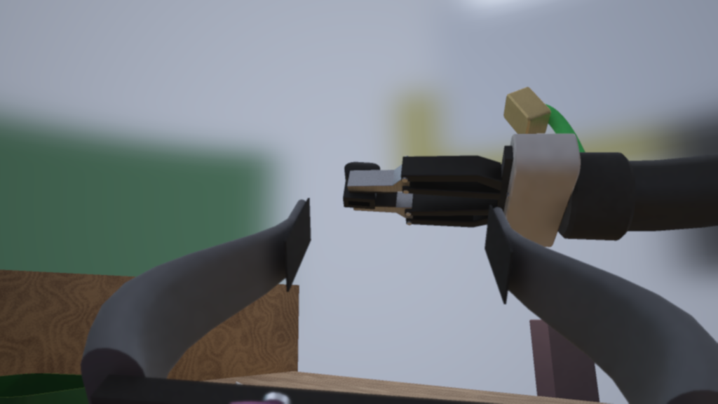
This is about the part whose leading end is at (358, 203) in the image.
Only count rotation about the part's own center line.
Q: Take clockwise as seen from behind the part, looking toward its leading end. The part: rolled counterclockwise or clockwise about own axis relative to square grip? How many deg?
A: 6° counterclockwise
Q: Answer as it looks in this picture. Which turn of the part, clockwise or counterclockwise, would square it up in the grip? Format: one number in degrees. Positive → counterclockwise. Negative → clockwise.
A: 6
